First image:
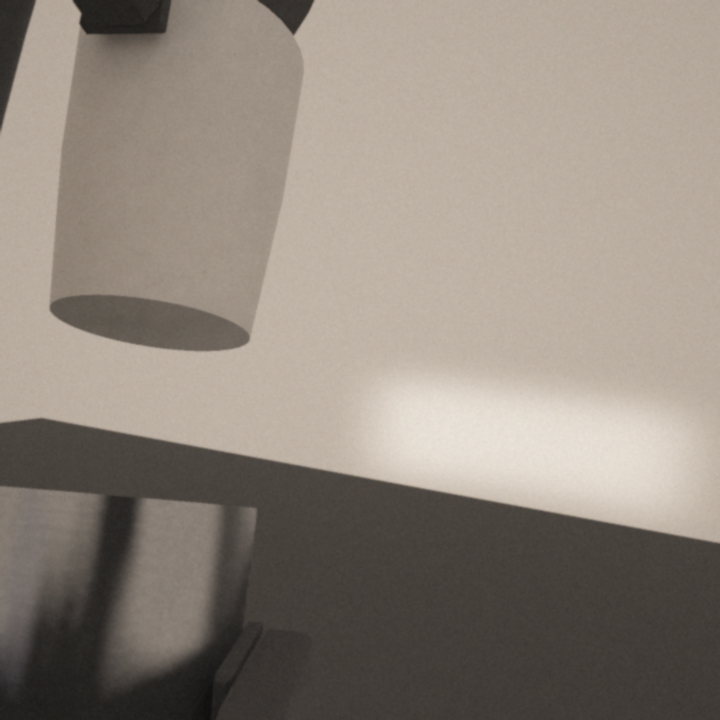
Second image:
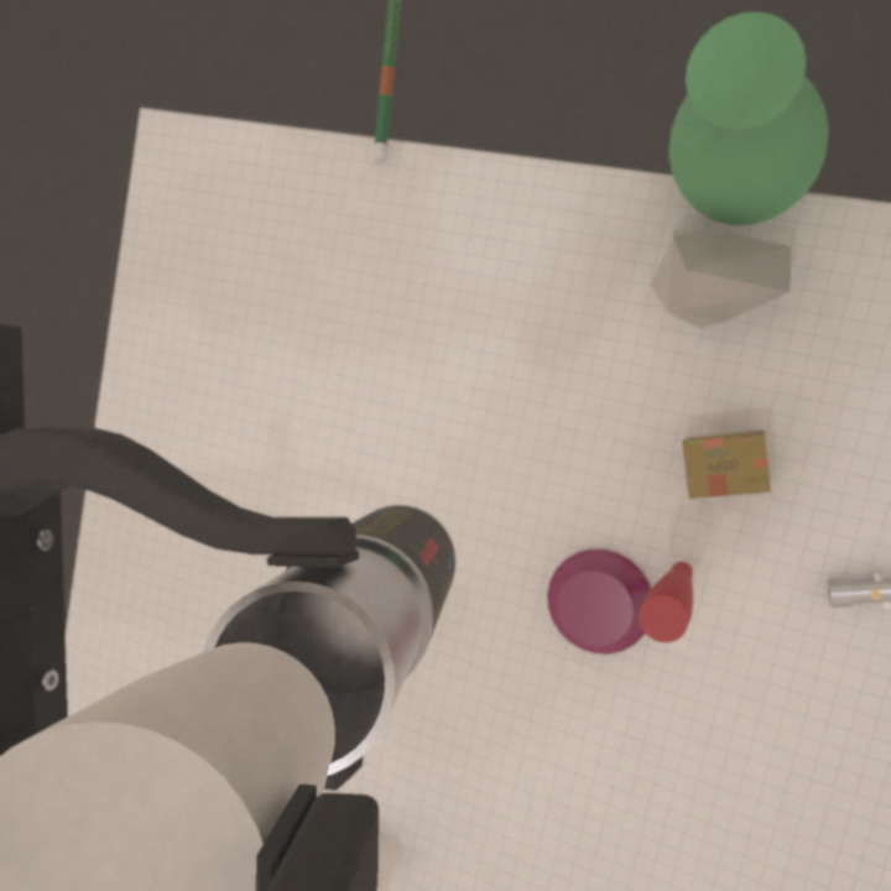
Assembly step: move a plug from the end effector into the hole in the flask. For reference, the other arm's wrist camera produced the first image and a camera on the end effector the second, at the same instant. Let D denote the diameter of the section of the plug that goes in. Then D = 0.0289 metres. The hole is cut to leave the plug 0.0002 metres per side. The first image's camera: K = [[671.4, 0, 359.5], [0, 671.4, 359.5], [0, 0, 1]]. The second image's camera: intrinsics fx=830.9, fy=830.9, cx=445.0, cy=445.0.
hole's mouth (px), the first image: (125, 497)
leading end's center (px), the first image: (153, 326)
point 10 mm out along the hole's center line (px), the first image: (138, 416)
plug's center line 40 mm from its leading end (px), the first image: (196, 56)
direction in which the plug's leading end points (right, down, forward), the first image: [-0.08, 0.97, -0.23]
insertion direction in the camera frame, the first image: [-0.08, 0.97, -0.23]
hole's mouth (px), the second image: (296, 680)
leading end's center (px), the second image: (246, 732)
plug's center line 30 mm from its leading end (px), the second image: (153, 837)
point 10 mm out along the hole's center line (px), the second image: (279, 700)
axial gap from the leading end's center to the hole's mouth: 22 mm
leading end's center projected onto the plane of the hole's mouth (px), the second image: (287, 685)
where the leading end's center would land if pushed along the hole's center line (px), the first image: (126, 497)
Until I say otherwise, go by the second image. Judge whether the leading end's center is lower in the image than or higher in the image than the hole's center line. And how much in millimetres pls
lower, 1 mm
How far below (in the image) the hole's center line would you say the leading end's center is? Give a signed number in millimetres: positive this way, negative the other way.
1
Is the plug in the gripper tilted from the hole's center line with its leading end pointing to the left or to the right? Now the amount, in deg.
0 degrees
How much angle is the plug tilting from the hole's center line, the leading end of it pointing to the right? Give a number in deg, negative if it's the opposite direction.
0
